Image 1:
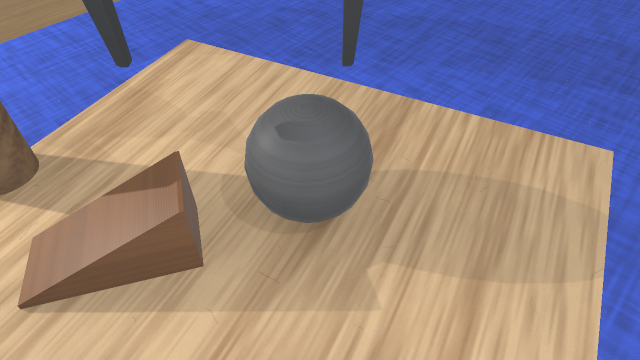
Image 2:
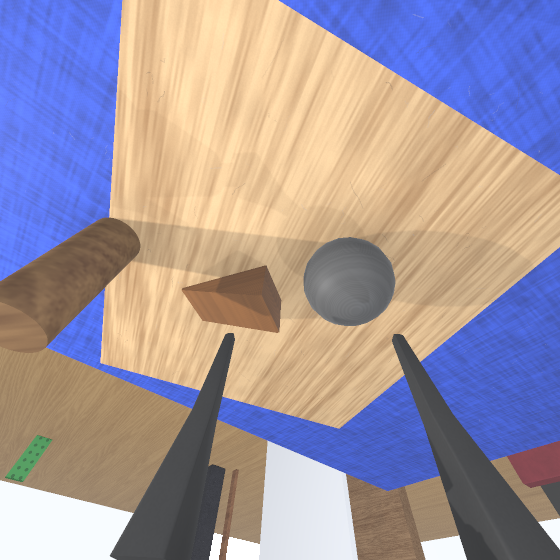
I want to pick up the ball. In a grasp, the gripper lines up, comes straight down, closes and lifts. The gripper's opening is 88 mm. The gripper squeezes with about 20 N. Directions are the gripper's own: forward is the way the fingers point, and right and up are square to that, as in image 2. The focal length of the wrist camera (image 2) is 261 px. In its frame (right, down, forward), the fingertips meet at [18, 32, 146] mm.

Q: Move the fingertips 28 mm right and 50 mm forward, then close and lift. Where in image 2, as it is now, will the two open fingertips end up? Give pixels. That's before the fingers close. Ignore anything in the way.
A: [286, 284] and [411, 284]

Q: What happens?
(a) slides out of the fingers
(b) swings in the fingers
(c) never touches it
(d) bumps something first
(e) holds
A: e

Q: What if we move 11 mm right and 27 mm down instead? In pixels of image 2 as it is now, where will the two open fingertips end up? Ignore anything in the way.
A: [258, 366] and [402, 367]

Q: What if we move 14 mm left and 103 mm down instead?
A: [234, 426] and [346, 429]
